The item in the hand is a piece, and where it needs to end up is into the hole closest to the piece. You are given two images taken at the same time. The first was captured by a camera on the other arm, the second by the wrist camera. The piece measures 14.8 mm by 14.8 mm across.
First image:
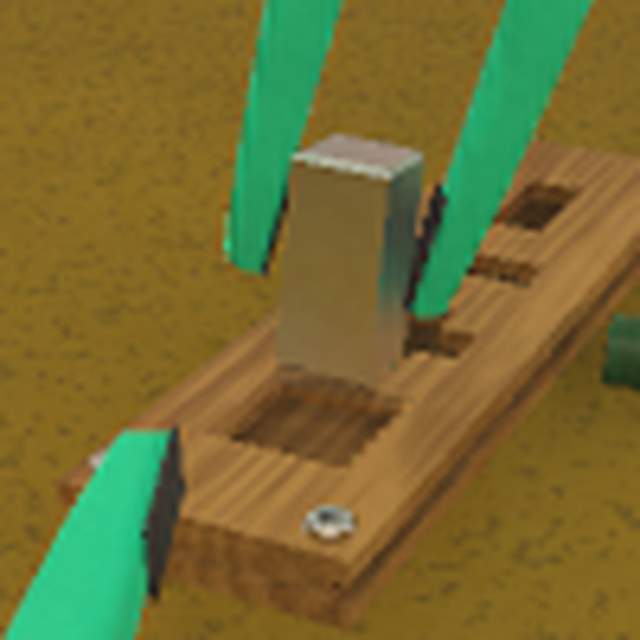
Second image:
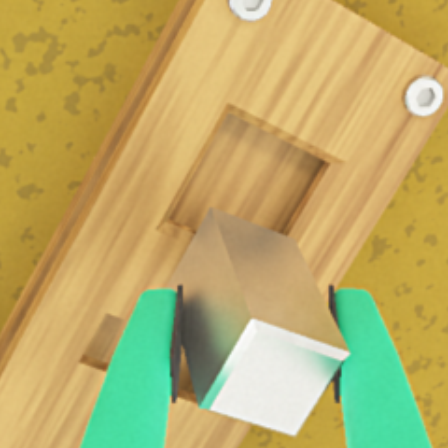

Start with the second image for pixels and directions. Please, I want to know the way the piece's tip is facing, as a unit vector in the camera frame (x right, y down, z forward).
[-0.20, -0.50, 0.84]
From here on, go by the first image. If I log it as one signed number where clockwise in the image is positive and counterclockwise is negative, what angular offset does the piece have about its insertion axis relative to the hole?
-4°
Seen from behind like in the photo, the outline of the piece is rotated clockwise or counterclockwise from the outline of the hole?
counterclockwise
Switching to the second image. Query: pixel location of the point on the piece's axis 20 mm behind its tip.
(256,331)
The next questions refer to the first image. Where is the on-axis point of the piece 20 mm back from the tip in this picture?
(351,235)
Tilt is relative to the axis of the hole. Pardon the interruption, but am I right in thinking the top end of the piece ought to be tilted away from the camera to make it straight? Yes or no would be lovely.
No
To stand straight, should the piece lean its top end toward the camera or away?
toward
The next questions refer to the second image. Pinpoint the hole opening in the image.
(252,196)
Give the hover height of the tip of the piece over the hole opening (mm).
4 mm
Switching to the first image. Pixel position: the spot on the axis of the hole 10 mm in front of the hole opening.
(309,354)
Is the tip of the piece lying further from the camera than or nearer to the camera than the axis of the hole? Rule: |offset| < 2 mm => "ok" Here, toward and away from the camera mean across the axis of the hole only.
Further
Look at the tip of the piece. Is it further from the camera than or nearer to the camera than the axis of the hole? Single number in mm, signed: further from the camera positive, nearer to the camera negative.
9
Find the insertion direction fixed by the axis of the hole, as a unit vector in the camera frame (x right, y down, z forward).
[-0.04, 0.89, 0.46]
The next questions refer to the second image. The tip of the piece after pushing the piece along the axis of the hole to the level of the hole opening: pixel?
(222,248)
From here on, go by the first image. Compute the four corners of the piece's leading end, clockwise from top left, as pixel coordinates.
(281,367), (316,341), (394,359), (363,387)
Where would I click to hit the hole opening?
(309,416)
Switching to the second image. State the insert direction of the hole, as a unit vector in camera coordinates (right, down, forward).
[-0.29, -0.42, 0.86]
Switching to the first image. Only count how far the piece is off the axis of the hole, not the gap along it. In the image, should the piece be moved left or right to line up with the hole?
Left
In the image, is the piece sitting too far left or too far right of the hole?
Right
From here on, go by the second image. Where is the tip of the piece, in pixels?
(229,259)
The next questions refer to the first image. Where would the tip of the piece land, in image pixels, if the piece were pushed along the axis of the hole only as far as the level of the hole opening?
(338,388)
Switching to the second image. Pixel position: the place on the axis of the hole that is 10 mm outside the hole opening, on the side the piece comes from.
(272,221)
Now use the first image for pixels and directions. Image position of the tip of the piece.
(339,363)
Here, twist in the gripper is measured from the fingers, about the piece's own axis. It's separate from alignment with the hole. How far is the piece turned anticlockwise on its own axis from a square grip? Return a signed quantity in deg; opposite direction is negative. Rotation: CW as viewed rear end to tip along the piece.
-29
